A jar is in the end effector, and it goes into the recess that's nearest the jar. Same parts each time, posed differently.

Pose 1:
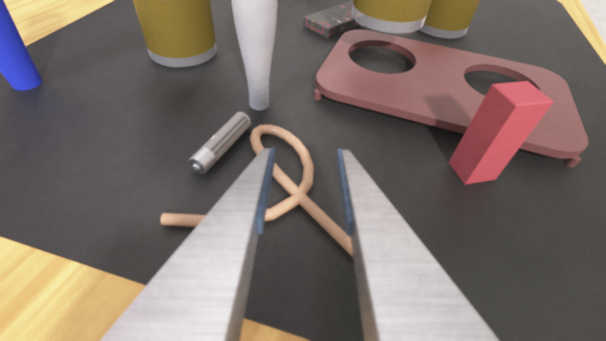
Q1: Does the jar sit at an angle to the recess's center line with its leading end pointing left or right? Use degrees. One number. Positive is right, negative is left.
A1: 0.0
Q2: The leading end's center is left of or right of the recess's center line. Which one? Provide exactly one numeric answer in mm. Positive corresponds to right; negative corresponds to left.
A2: -3.0
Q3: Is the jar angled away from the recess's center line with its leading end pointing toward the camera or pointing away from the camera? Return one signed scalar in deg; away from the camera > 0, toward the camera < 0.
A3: 0.0

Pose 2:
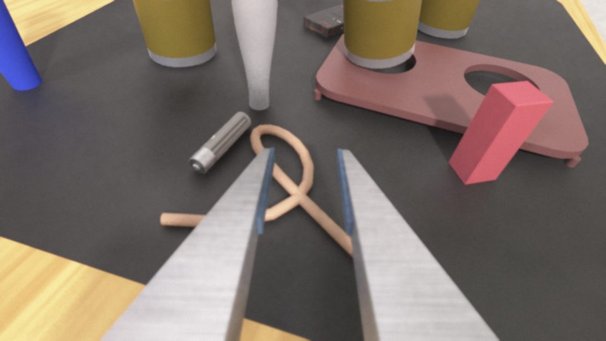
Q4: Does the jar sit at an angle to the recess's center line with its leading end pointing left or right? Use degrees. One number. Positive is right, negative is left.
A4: 8.7
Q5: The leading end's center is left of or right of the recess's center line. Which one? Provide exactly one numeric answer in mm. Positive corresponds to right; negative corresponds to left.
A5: -3.5
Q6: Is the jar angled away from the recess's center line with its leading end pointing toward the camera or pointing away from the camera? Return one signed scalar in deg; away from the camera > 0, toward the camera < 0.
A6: 8.2
